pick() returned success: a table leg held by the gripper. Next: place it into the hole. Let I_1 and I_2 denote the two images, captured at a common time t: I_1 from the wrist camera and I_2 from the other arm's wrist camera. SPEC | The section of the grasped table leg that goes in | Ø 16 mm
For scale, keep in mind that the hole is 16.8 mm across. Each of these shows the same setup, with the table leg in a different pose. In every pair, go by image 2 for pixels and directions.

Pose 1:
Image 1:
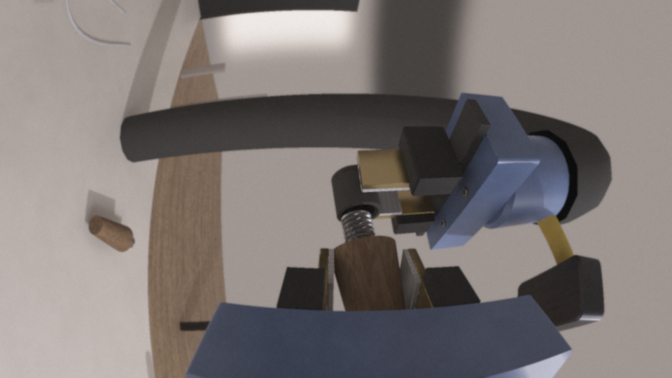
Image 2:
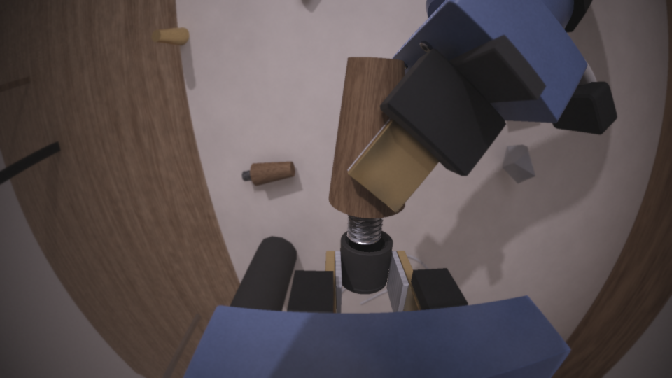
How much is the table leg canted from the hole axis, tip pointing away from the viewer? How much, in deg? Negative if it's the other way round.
+1

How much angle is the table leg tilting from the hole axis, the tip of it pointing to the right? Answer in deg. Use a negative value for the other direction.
-1

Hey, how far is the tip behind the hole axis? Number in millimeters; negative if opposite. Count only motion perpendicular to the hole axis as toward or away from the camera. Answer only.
+2.0

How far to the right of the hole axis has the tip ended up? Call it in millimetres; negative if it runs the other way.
-1.5
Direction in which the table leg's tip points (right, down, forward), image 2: [-0.03, 0.92, 0.40]

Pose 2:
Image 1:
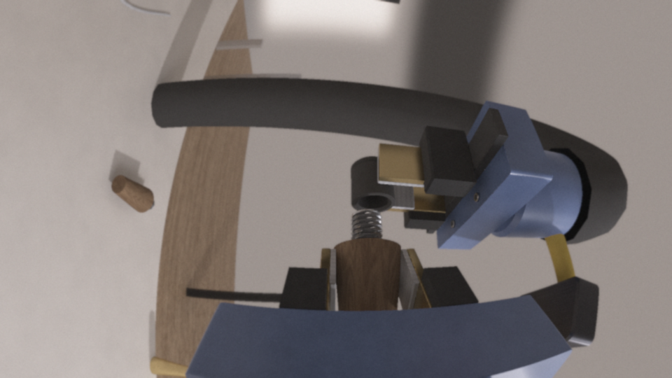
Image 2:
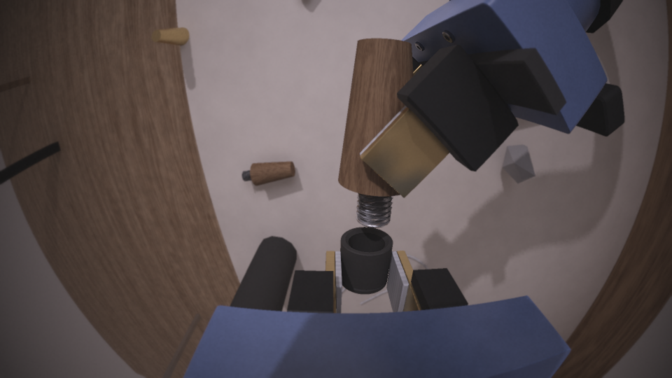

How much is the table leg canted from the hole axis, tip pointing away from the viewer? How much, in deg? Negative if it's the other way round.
0

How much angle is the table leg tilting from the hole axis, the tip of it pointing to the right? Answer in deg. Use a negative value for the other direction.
0

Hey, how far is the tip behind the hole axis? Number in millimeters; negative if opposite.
+4.6

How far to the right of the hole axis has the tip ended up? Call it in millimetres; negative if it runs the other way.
+1.9
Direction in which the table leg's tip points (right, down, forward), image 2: [-0.03, 0.93, 0.37]
